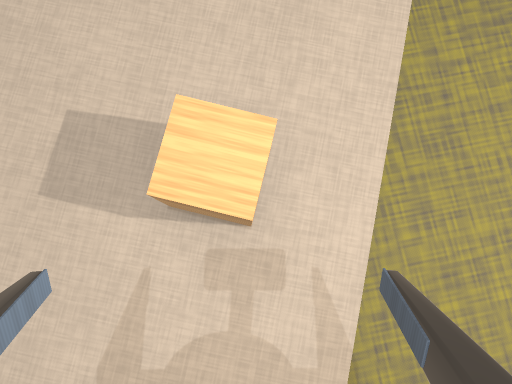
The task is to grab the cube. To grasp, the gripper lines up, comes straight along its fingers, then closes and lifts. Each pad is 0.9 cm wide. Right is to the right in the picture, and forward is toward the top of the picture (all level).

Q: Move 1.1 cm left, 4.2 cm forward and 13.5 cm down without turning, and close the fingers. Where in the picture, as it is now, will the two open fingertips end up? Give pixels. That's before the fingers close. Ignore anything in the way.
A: (142, 201) and (294, 201)

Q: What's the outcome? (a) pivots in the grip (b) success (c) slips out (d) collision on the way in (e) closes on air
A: b
